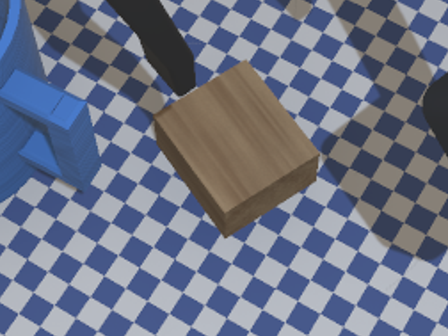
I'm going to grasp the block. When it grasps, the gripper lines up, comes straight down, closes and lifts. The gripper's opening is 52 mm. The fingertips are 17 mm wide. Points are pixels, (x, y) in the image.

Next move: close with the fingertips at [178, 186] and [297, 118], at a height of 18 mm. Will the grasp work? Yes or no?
Yes
